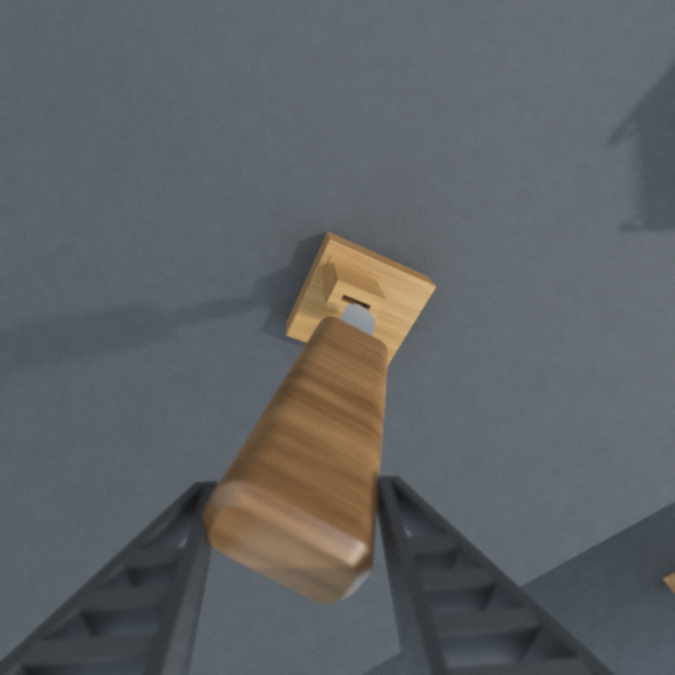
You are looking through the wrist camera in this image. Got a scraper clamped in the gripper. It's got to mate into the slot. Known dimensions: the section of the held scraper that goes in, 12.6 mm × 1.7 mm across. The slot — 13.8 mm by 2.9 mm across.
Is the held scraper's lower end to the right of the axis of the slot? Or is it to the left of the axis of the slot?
right

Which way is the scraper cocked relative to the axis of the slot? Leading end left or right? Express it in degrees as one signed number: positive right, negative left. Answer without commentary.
10

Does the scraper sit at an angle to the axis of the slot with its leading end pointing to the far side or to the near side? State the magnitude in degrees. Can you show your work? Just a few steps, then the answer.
Leading end at (362, 307)
50 mm back along its center line: (346, 356)
If it were straight, that would be at (386, 378)
The difference has a component of 29.0 px to the near side
At about 2.8 px/mm, that's 29.0 / 2.8 = 10.4 mm
Its tail end leans asin(10.4 / 50) = 12° that way, so its leading end points to the far side
Answer: 12° to the far side

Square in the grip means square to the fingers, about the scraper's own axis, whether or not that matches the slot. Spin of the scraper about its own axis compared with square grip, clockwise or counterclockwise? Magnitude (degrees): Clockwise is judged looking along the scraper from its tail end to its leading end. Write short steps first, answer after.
Across its leading end, its midline runs from (357, 305) to (367, 310)
Square in the fingers, that would run from (356, 307) to (368, 308)
So it's rolled about 24° clockwise
Answer: 24° clockwise

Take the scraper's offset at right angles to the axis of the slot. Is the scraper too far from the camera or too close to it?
Too close to the camera, by 2.1 mm.

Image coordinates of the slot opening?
(356, 302)

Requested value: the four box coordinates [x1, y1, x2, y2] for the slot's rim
[340, 294, 371, 311]

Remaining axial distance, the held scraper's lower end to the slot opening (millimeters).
11.1 mm

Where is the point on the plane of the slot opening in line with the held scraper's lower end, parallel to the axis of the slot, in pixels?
(358, 297)
